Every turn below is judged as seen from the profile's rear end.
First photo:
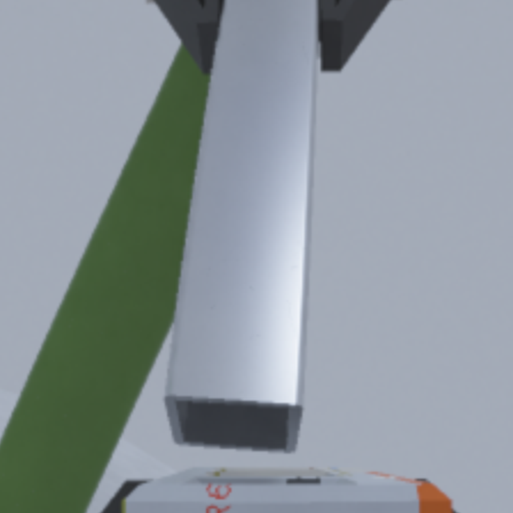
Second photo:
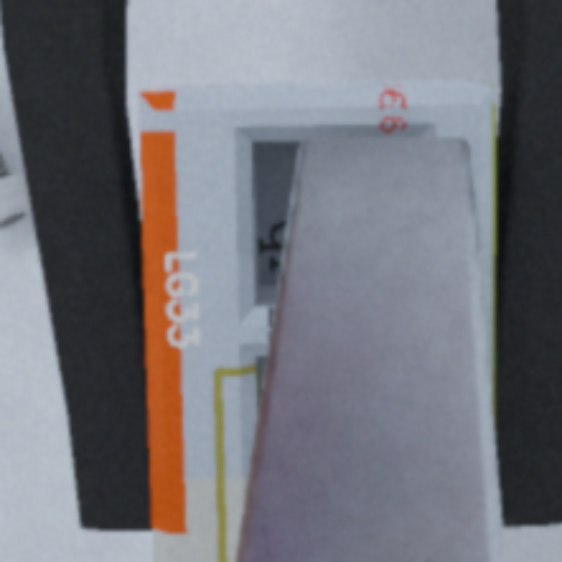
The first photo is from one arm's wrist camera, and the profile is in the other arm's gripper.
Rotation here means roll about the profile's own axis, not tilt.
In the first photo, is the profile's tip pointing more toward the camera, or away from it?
toward

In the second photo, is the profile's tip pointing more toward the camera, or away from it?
away

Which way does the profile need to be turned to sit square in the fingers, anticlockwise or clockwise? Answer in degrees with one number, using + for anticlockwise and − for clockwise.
-3
